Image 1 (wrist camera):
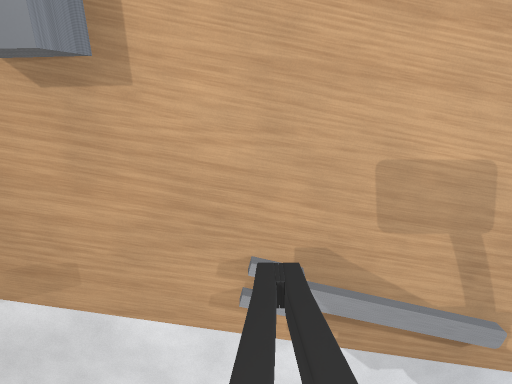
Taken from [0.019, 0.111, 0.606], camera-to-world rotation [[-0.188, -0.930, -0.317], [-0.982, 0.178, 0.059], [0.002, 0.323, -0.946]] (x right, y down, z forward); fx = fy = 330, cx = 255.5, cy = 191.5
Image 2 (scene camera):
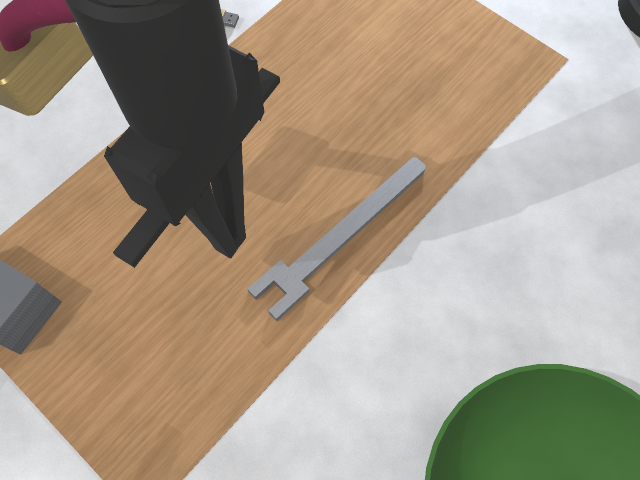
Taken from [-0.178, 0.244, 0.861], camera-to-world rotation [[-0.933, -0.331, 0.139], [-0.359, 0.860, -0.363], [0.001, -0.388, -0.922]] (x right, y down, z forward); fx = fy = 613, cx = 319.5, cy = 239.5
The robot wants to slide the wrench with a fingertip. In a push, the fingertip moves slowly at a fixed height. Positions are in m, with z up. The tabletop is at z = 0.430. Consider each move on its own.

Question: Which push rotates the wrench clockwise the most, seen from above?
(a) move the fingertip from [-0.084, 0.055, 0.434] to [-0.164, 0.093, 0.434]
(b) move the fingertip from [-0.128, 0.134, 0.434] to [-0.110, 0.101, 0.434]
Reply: (b)

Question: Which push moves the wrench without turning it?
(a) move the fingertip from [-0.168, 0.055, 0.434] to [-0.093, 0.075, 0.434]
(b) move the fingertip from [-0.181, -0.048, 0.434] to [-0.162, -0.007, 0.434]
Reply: (b)

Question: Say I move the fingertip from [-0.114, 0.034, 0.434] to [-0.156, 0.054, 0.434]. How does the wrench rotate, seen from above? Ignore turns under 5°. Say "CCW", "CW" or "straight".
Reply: CW

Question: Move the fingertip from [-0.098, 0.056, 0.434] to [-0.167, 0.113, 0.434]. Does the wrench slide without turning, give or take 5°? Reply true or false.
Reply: false

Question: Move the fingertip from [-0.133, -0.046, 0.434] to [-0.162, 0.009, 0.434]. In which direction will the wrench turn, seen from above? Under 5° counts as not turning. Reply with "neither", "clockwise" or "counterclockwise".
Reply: clockwise

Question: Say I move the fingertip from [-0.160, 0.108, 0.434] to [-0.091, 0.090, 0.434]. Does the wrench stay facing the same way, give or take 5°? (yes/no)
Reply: no

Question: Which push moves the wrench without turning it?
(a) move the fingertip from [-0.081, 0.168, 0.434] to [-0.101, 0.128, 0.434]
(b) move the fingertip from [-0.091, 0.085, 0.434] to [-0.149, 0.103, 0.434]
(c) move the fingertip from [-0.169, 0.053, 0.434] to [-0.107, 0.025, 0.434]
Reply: (a)
